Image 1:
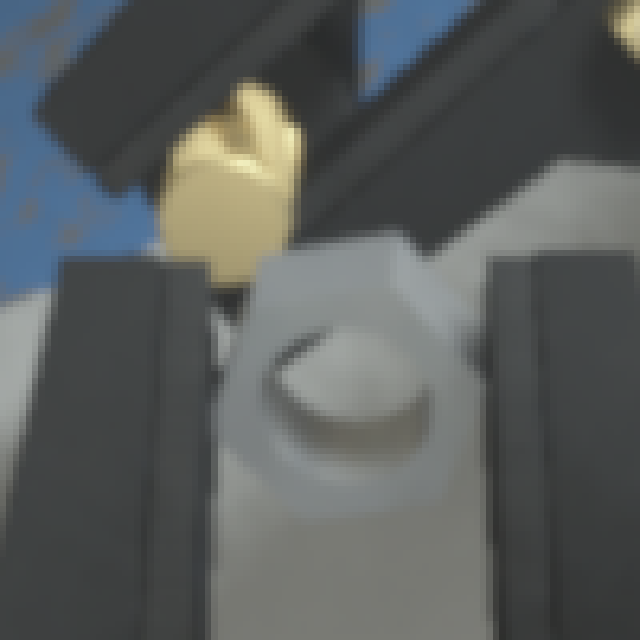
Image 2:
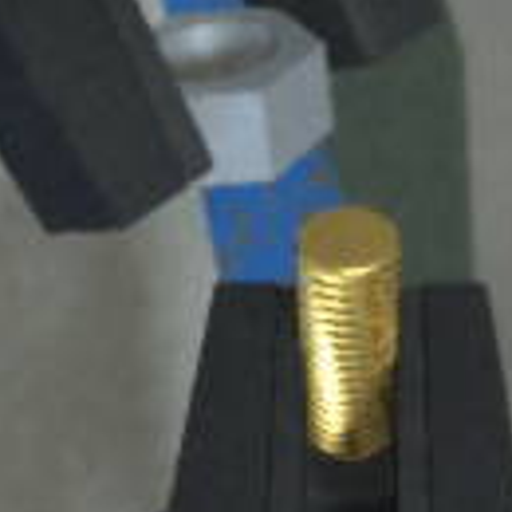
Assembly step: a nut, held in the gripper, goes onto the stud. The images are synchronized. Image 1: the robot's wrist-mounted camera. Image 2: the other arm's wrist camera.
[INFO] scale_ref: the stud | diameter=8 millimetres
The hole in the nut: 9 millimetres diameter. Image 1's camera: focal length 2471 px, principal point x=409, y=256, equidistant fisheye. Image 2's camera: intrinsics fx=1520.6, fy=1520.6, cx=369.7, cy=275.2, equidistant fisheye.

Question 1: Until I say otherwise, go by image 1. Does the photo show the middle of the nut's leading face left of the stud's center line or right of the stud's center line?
Right
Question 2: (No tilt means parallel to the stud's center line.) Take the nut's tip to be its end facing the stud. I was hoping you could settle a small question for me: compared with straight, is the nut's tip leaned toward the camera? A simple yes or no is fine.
Yes
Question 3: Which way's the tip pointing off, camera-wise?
Toward the camera.
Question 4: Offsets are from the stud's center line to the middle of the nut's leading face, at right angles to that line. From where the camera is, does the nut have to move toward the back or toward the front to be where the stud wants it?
front
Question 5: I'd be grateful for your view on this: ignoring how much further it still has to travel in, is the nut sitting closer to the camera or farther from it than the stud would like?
farther
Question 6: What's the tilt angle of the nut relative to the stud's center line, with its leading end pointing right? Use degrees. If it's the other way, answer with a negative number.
1.9
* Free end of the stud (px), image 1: x=222, y=222
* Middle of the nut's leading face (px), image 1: x=354, y=347
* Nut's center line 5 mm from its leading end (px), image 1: x=348, y=390
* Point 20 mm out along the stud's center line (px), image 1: x=198, y=321
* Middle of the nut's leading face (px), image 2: x=226, y=139
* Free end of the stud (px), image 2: x=347, y=237
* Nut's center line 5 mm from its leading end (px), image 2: x=216, y=74
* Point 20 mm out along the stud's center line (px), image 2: x=344, y=14
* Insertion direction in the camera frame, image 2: [0.00, 0.73, 0.69]
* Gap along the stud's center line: 11.9 mm
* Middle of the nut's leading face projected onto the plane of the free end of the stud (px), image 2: x=236, y=266
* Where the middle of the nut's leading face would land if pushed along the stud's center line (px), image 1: x=355, y=287
